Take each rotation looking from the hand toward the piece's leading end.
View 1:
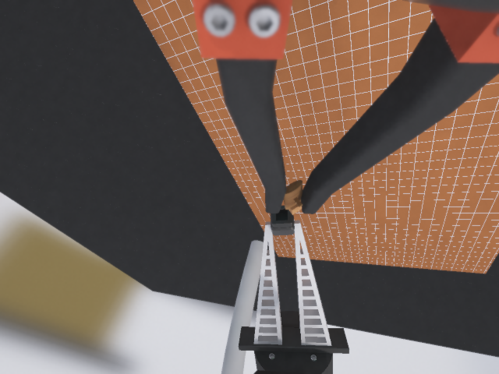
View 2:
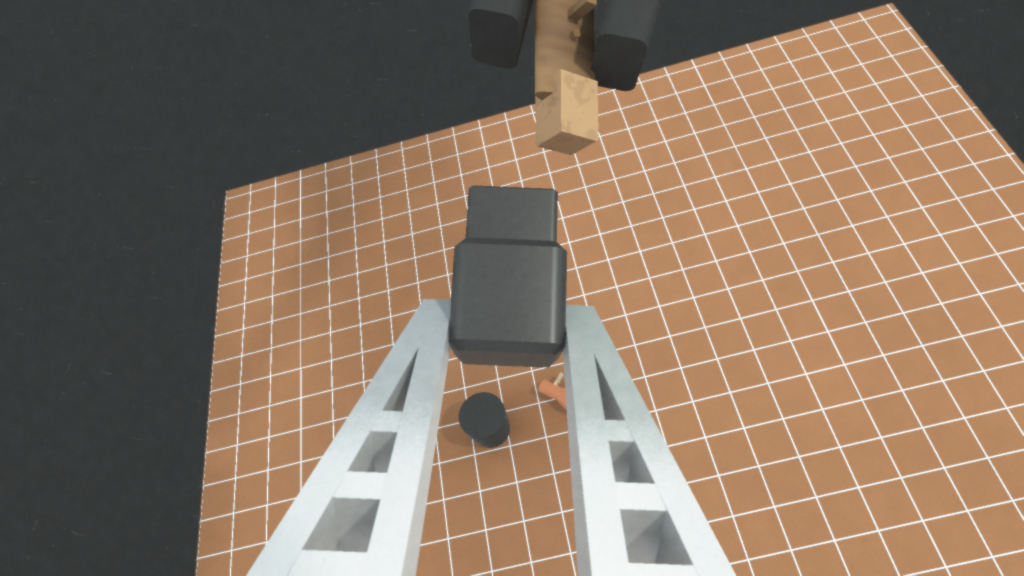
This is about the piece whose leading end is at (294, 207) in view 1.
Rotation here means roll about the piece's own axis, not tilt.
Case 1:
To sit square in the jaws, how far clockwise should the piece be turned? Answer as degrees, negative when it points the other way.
32
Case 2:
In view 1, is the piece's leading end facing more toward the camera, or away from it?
away
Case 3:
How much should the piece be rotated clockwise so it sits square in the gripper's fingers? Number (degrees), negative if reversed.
32
